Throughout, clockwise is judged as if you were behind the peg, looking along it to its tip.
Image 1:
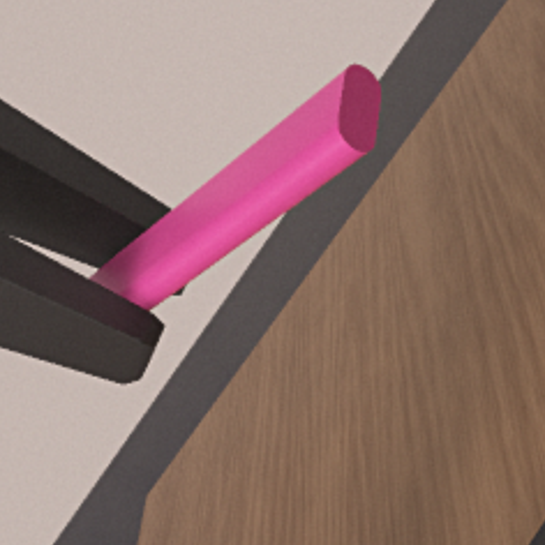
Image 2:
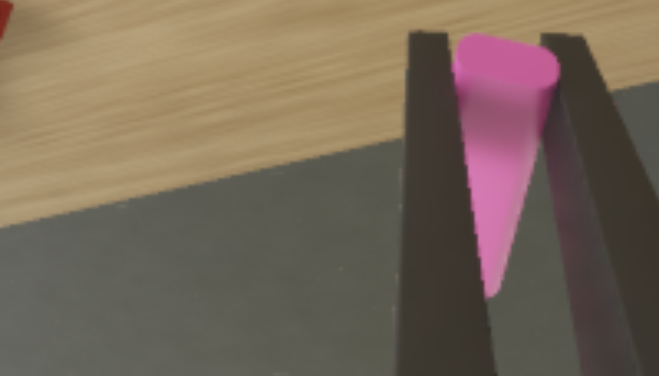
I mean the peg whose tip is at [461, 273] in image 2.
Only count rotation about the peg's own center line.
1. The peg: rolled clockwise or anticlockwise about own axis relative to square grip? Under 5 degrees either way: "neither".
clockwise
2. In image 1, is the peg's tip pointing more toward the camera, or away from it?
toward
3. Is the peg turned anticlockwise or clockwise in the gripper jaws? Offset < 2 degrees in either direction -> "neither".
clockwise
